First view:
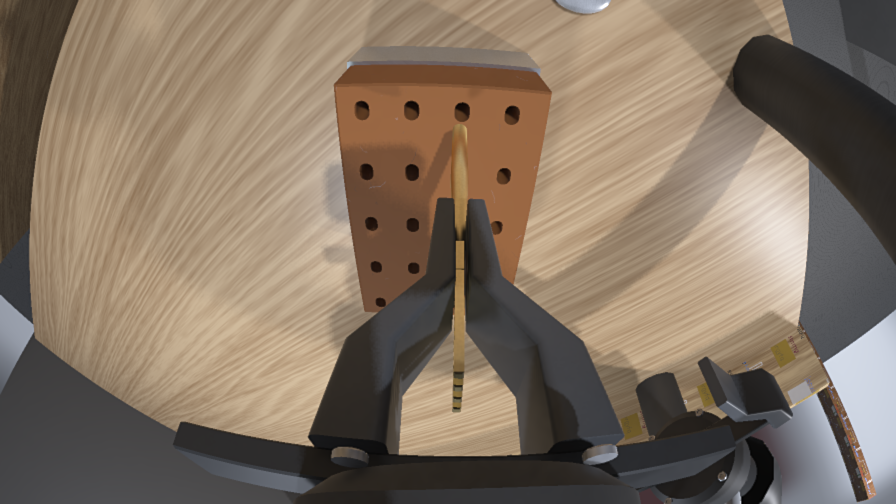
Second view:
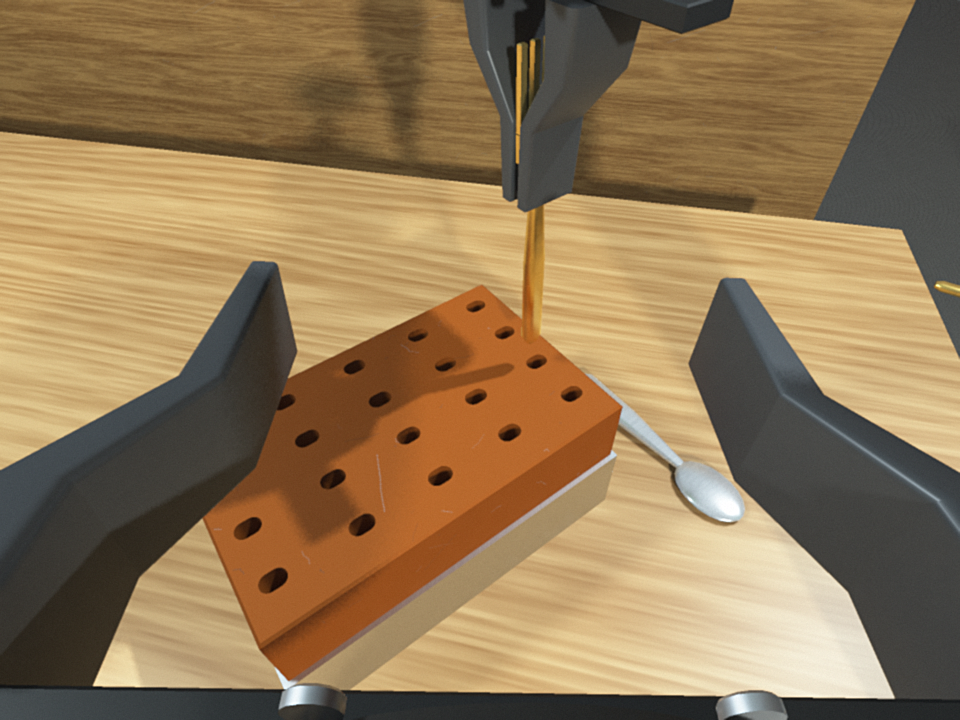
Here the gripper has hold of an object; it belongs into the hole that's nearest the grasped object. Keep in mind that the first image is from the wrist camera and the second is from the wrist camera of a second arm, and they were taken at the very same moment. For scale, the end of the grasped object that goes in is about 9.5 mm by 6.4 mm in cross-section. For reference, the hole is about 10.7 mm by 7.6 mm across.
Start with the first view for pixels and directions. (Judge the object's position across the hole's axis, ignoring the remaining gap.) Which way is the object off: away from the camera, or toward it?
away
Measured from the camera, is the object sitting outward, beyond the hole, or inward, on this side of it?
Outward
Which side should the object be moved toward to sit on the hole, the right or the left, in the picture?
right
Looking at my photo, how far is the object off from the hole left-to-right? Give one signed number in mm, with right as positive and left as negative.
-1.9 mm
